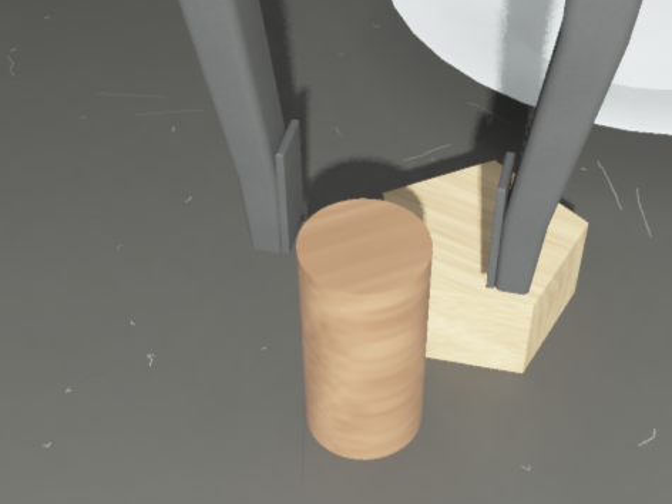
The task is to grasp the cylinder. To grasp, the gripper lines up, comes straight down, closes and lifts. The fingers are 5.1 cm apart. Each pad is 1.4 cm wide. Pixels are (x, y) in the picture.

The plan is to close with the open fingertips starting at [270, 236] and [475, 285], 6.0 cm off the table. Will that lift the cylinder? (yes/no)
yes
